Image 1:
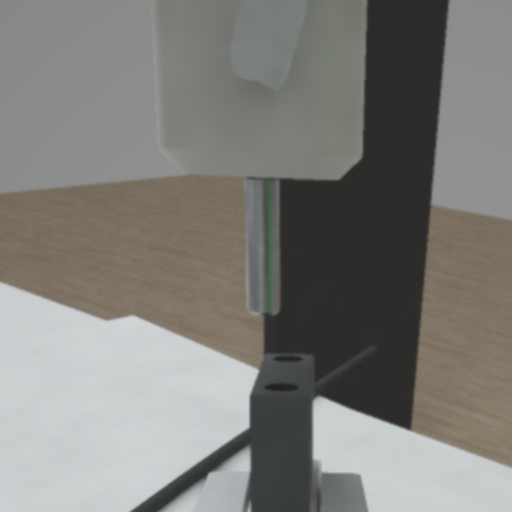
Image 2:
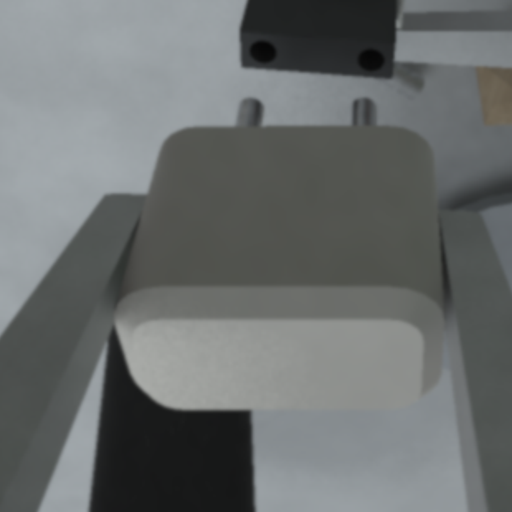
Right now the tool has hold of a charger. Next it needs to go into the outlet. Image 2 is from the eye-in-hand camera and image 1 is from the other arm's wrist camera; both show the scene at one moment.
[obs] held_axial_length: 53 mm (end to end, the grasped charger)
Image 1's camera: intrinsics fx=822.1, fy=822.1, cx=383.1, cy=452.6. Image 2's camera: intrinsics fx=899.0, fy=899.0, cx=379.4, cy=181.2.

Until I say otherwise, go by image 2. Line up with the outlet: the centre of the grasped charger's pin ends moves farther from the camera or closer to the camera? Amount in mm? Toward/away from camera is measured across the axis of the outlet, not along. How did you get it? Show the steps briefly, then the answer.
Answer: Image 2: tip at [307, 105], outlet at [317, 56]
Image 1: tip at [263, 301], outlet at [284, 372]
Let g be the gap along the axis, d the offset away from image 2's camera, and s the offset to the right in image 2
s ≈ -0.4 mm
In image 2 it looks 8.5 mm out along the axis: 0.58 g + 0.82 d = 8.5
In image 1 it looks 10.2 mm out along the axis: 0.98 g + 0.03 d - 0.22 s = 10.2
Solving: g = 10.2 mm, d = 3.1 mm
Final answer: 3.1 mm closer
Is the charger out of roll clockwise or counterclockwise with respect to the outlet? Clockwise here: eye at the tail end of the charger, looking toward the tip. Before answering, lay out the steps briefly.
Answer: Across its tip, its midline runs from [239, 106] to [376, 105]
Matched to the outlet, that would run from [239, 101] to [375, 109]
So it's rolled about 4° counterclockwise
Final answer: Counterclockwise
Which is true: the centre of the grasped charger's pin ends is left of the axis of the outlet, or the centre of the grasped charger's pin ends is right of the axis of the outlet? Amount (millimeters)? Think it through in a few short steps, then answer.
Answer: Tip at [307, 105], outlet at [317, 56]
Gap along the axis ≈ 10.3 mm
Pushed straight in, it lands at [313, 70]
Its miss has a component of 2.1 px left
Scale that way ≈ 5.68 px/mm
Offset = 2.1 / 5.68 = 0.4 mm
Final answer: 0.4 mm left
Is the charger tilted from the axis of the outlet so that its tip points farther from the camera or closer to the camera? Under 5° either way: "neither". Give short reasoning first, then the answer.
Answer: Tip at [307, 105]
50 mm back along its center line: [283, 345]
If it were straight, that would be at [272, 345]
The difference has a component of 1.9 px closer to the camera
At about 4.67 px/mm, that's 1.9 / 4.67 = 0.4 mm
Its tail end leans asin(0.4 / 50) = 0° that way
Final answer: neither
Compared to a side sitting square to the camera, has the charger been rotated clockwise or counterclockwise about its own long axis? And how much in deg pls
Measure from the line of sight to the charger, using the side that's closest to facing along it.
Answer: 8° counterclockwise
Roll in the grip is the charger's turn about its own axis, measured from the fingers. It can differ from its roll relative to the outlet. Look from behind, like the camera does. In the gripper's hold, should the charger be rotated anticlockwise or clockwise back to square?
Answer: It should be rotated clockwise by 4 degrees.
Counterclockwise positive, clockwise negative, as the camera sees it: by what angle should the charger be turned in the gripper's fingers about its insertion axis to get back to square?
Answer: -4°
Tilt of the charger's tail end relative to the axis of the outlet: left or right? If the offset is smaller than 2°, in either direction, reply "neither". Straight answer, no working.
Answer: neither
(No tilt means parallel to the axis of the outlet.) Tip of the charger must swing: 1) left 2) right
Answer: 2
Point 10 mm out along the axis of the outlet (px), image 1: [284, 304]
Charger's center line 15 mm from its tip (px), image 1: [262, 193]
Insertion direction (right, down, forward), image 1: [-0.03, 0.95, 0.31]
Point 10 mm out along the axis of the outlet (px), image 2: [312, 90]
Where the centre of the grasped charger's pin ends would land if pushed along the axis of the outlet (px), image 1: [264, 370]
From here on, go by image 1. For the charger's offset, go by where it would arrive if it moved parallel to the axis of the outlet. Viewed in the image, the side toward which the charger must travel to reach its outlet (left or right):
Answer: Right
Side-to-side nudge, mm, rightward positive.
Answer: 3.1 mm
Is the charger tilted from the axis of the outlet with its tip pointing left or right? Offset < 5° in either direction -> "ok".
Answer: ok
